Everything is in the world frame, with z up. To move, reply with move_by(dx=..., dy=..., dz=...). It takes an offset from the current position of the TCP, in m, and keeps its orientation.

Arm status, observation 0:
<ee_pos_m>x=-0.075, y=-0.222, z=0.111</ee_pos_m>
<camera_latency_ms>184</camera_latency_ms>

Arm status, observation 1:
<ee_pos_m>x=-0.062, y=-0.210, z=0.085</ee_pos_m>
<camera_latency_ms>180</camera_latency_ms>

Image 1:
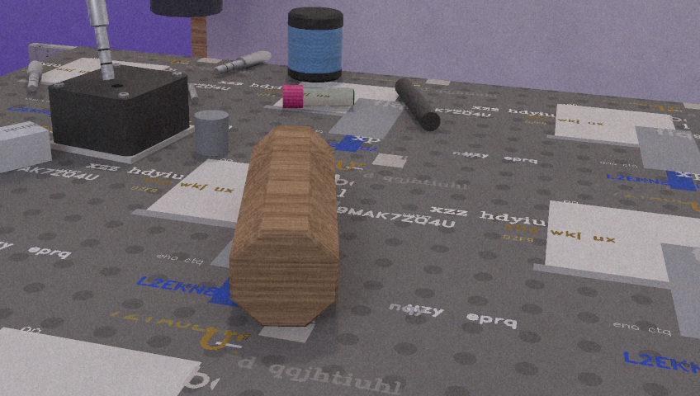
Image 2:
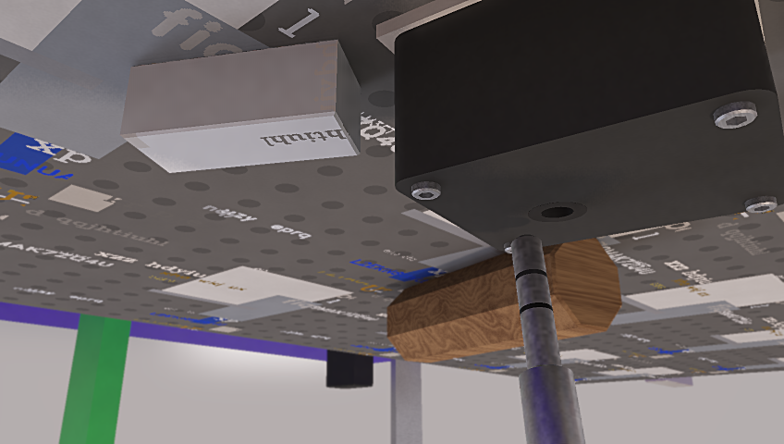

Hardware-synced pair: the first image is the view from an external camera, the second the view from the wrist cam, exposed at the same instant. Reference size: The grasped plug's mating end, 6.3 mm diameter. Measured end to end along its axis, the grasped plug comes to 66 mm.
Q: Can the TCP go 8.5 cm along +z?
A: move_by(dx=0.000, dy=0.000, dz=0.085)
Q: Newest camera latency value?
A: 180 ms
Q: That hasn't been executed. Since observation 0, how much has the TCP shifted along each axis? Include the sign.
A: x=0.013, y=0.012, z=-0.026
